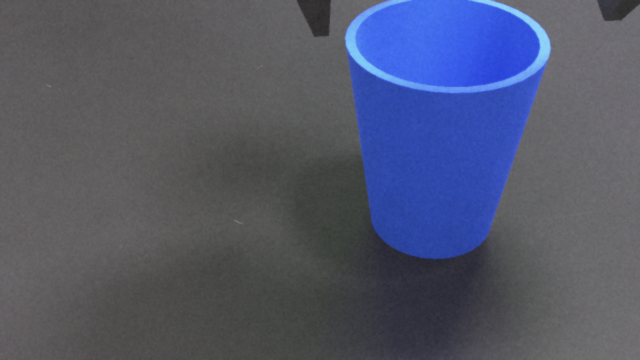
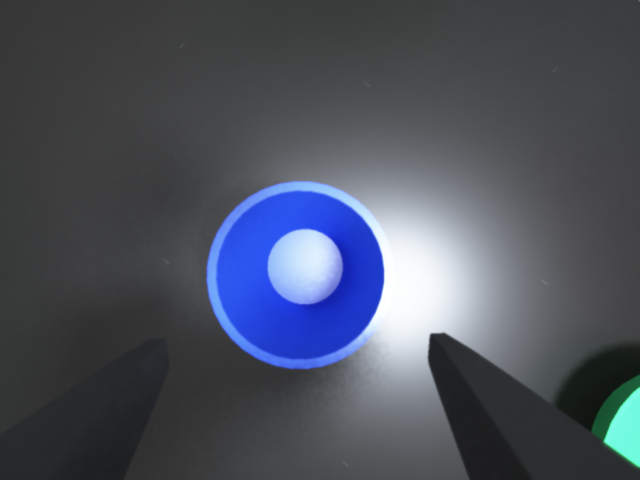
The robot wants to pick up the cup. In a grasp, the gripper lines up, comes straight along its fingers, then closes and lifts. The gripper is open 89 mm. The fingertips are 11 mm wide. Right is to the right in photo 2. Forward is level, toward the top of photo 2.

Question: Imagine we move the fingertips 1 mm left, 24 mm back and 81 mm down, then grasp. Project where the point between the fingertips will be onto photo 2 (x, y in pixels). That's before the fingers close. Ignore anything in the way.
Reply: [302, 357]

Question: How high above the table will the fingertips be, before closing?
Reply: 26 mm

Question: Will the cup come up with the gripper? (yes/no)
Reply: no

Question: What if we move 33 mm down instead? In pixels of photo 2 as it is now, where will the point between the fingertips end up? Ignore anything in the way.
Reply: [302, 330]

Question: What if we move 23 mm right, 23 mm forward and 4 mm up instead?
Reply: [368, 282]

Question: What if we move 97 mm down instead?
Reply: [304, 309]

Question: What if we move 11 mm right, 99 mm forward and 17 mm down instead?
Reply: [328, 83]

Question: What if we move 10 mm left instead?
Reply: [270, 349]

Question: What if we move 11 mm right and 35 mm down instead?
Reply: [328, 329]

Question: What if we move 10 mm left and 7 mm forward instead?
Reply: [270, 328]

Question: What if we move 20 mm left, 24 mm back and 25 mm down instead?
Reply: [251, 393]
